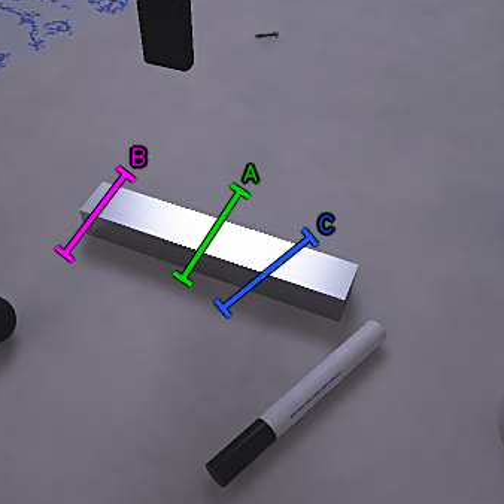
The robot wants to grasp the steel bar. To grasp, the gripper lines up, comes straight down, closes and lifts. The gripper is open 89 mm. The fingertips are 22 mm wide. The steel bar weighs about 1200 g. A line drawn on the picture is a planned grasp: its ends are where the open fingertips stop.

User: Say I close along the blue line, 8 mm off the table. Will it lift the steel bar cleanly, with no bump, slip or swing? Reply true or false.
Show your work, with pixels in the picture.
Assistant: Open fingertips: (222, 308) and (310, 237)
Way in: clear.
The fingers overlap it by 17 mm from their tips.
Width at the pads: 42 mm
Once gripped, the pads press on it about 20° from head-on.
Weight: about 1200 g
Center of mass: (215, 248), 40 mm horizontally from the middle of where it's gripped
That's more twist than the pads can resist.
Answer: false
